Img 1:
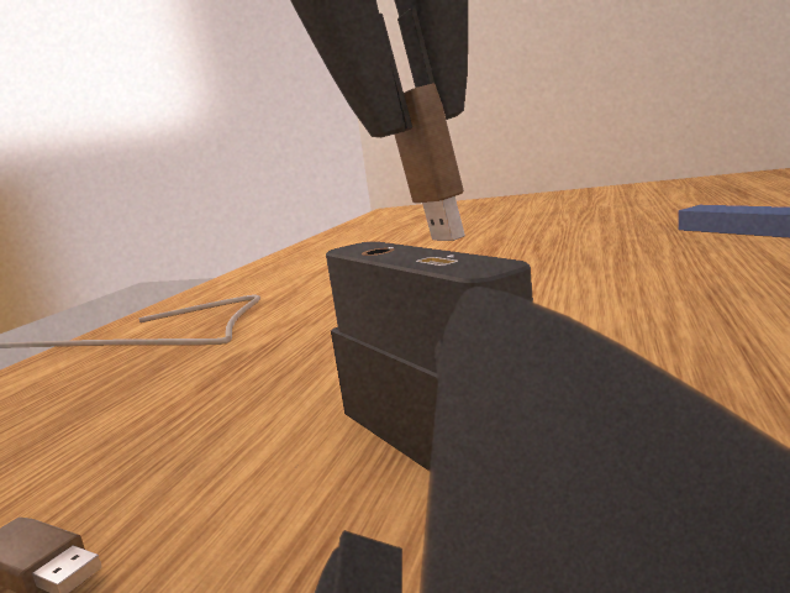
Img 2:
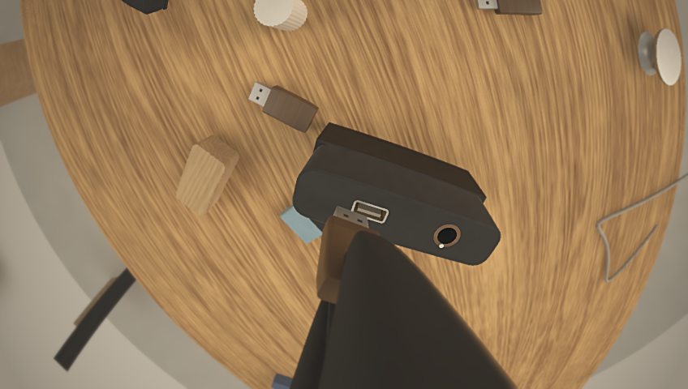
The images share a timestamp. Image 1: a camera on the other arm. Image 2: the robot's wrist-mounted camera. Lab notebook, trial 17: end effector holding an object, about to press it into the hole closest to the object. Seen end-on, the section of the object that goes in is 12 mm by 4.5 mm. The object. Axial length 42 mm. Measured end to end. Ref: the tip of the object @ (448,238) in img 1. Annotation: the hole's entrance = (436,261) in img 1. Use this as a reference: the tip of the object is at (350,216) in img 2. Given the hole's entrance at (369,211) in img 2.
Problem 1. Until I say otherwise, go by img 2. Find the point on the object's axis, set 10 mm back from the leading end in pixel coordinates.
(350,229)

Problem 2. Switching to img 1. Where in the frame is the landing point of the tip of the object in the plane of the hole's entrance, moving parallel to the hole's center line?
(451,263)

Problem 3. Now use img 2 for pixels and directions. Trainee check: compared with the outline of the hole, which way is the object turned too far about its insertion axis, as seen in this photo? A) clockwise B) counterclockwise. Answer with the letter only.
A

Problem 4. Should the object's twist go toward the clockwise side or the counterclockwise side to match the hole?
counterclockwise

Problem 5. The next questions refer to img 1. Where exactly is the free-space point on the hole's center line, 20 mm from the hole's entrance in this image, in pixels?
(428,195)

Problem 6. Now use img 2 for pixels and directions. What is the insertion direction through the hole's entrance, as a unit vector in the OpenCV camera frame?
[0.12, -0.47, 0.88]

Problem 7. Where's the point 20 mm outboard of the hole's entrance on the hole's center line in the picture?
(367,242)

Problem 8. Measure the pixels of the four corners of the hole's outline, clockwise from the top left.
(356,201), (387,211), (382,221), (352,212)

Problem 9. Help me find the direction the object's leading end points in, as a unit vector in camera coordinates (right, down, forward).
[0.00, -0.40, 0.92]

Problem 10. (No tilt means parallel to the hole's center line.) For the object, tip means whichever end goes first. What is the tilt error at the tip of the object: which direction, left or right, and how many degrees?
Left, 6°

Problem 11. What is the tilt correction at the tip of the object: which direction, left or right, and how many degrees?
Right, 6°

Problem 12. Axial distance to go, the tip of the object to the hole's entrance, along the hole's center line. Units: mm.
7.5 mm

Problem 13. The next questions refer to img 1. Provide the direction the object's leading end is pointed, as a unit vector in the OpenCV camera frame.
[0.27, 0.94, 0.22]

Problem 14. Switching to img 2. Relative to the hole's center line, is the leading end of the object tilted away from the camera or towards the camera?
away

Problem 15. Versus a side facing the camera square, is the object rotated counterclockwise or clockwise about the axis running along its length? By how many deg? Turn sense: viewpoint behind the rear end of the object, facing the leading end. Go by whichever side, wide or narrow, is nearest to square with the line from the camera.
25 degrees clockwise

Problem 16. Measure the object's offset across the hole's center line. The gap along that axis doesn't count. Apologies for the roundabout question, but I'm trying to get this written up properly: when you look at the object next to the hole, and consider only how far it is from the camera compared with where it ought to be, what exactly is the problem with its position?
It's too close to the camera

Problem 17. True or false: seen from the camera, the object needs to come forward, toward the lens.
False

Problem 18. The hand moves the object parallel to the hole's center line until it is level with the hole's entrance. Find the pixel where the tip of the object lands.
(351,205)

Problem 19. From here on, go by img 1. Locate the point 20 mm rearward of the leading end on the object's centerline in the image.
(430,171)

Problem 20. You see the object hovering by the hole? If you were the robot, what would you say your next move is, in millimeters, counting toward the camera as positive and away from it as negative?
-6.2 mm
